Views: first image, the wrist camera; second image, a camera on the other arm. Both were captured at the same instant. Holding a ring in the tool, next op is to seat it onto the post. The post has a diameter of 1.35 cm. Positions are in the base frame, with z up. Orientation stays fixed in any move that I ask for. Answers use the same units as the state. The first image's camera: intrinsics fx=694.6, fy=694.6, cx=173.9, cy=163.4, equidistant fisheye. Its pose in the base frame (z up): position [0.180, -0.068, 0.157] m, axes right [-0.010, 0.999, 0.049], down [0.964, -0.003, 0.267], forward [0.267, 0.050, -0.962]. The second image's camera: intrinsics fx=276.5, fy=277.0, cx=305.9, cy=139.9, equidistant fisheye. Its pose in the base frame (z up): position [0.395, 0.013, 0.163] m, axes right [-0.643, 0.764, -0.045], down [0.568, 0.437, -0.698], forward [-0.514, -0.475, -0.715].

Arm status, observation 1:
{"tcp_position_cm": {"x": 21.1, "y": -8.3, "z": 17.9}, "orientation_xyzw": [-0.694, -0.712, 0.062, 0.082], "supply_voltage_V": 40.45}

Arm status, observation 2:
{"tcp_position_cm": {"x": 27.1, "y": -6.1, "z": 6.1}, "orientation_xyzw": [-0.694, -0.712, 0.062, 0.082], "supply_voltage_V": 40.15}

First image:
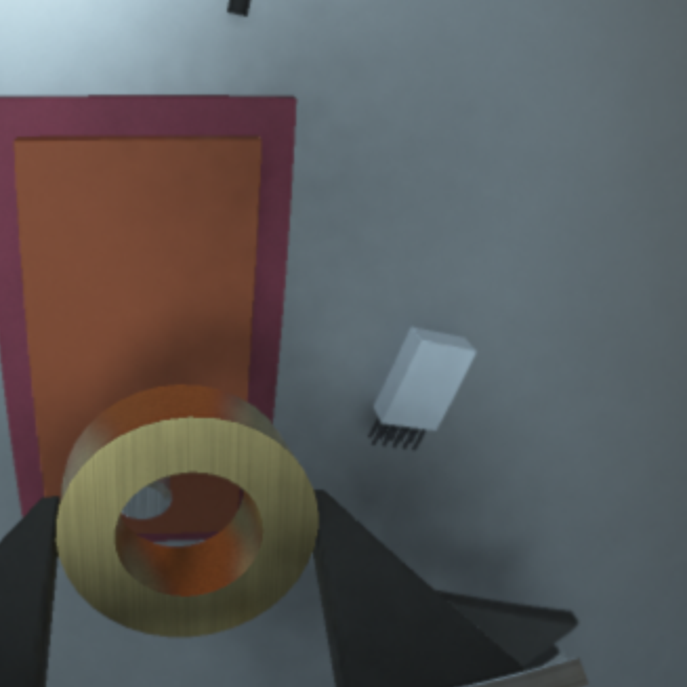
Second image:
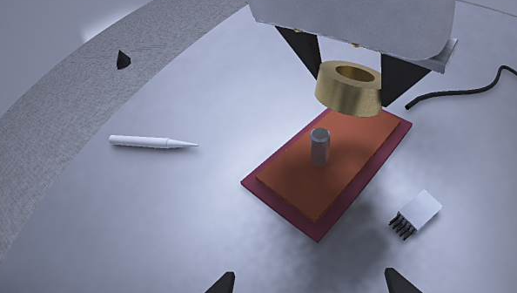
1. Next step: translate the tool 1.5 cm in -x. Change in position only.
{"x": -1.5, "y": 0.0, "z": 0.0}
